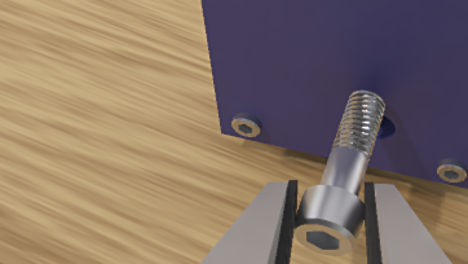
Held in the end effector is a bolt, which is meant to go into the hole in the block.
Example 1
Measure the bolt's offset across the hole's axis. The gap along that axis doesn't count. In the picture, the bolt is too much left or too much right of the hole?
Too much left
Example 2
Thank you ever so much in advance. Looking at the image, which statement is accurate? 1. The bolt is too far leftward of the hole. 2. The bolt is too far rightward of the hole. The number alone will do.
1
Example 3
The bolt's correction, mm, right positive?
2.1 mm
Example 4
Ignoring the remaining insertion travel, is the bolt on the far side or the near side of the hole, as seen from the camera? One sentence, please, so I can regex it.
It is on the near side.
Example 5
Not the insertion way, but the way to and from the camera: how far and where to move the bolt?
8.3 mm farther from the camera
